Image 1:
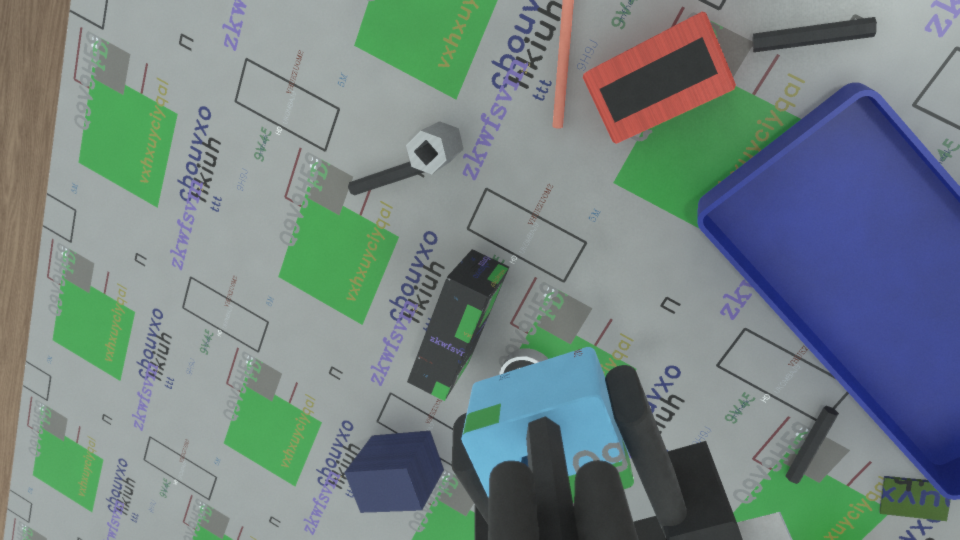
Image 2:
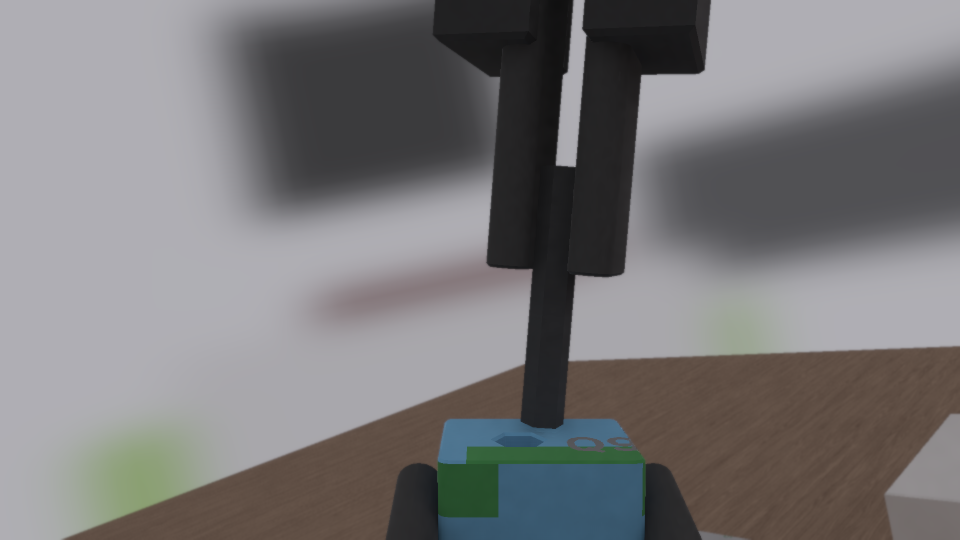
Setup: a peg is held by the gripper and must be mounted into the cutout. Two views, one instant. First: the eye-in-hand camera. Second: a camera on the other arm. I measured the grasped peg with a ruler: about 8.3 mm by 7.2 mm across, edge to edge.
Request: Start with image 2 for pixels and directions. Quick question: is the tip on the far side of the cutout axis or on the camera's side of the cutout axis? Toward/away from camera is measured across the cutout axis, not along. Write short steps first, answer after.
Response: Image 2: tip at (541, 422), cutout at (519, 439)
Image 1: tip at (542, 432), cutout at (537, 469)
Let g be the gap along the axis, d the offset away from image 2's camera, and s the offset to the right in image 2
s ≈ 4.2 mm
In image 2 it looks 3.2 mm out along the axis: 0.96 g + 0.29 d = 3.2
In image 1 it looks -8.2 mm out along the axis: 0.58 g - 0.78 d - 0.24 s = -8.2
Solving: g = 0.4 mm, d = 9.6 mm
=> far side
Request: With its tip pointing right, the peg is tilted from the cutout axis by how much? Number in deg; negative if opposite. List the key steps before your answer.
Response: Tip at (541, 422)
30 mm back along its center line: (554, 267)
If it were straight, that would be at (542, 267)
The difference has a component of 11.8 px right
At about 5.29 px/mm, that's 11.8 / 5.29 = 2.2 mm
Its back end leans asin(2.2 / 30) = 4° that way, so its tip points left
=> -4
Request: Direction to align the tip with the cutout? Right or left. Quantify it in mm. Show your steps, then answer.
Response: Tip at (541, 422), cutout at (519, 439)
Gap along the axis ≈ 0.5 mm
Pushed straight in, it lands at (541, 425)
Its miss has a component of 22.6 px right
Scale that way ≈ 5.4 px/mm
Offset = 22.6 / 5.4 = 4.2 mm
=> 4.2 mm left
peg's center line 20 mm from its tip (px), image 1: (549, 485)
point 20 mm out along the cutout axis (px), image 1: (535, 528)
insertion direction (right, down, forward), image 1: [0.09, -0.33, 0.94]
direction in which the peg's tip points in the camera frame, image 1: [0.02, -0.31, 0.95]
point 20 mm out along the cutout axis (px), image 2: (519, 328)
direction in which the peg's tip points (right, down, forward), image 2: [-0.07, 1.00, 0.05]
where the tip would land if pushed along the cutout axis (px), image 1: (542, 431)
